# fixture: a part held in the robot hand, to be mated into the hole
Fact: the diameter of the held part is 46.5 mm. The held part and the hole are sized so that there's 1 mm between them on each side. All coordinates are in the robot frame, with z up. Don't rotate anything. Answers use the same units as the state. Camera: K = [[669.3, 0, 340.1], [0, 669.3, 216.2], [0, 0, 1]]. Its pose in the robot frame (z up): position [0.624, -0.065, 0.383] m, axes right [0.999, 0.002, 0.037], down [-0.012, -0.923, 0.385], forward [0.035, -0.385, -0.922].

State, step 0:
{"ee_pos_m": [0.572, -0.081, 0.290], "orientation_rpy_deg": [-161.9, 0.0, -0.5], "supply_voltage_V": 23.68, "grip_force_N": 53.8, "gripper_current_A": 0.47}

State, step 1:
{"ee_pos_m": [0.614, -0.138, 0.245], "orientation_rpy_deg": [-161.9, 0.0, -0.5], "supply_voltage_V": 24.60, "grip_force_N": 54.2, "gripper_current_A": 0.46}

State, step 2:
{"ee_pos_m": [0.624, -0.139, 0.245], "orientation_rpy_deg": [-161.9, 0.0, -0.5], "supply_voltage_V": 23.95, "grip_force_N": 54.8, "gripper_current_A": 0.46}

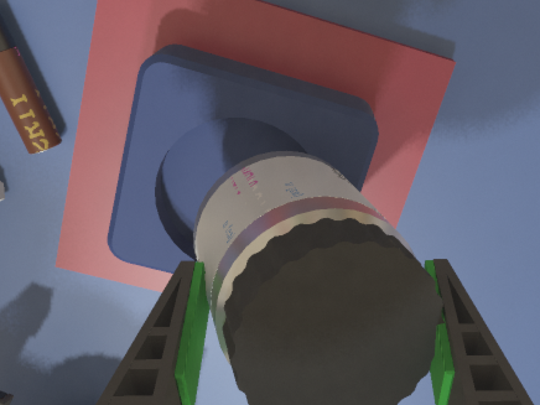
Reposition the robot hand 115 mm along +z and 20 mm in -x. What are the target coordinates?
[0.604, -0.139, 0.360]
